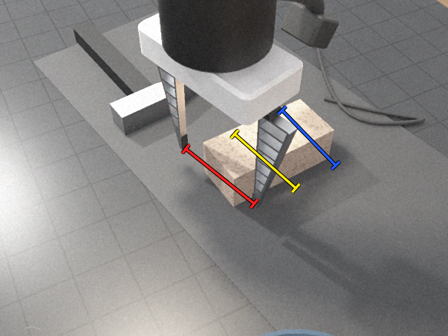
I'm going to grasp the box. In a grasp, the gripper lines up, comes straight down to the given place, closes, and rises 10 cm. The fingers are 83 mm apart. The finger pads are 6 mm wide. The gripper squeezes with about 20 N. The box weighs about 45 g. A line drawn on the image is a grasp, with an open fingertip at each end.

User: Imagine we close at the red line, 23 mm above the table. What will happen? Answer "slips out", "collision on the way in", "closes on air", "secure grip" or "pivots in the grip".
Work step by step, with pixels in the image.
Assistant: Open fingertips: (185, 148) and (254, 203)
Way in: clear.
The fingers overlap it by 13 mm from their tips.
They meet a corner or a slope.
That's too steep for friction to hold.
Answer: slips out
